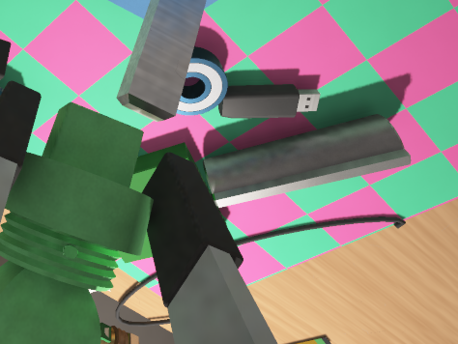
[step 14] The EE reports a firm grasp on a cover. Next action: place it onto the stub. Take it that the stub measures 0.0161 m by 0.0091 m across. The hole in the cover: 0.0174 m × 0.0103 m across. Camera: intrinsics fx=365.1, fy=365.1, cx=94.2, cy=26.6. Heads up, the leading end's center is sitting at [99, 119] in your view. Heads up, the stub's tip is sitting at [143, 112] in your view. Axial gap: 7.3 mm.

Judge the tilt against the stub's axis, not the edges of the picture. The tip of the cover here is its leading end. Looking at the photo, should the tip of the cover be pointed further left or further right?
It should be pointed further right.
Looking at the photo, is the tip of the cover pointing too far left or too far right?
It's pointing too far left.
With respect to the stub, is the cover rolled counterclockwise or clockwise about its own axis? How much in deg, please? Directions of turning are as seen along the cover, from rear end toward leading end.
counterclockwise, 2°
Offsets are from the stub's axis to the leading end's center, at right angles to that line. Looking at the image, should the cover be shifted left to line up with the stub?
No
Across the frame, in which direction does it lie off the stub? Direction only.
left
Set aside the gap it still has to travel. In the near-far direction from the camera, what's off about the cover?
It's too near the camera.
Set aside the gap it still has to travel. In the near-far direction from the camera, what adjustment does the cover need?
Move it farther from the camera.
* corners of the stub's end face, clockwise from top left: [122, 105], [129, 103], [164, 120], [156, 121]
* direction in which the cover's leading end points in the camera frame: [0.31, -0.85, 0.42]
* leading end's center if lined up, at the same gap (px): [136, 136]
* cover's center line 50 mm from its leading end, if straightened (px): [24, 328]
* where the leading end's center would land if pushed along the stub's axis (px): [108, 96]
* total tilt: 3°
